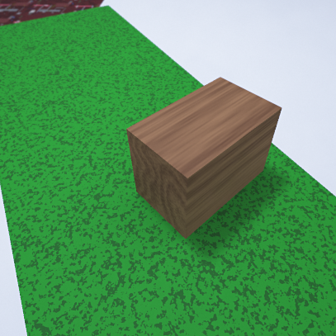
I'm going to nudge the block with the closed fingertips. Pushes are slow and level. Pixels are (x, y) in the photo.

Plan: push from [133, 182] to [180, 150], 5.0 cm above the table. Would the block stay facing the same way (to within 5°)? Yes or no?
Yes
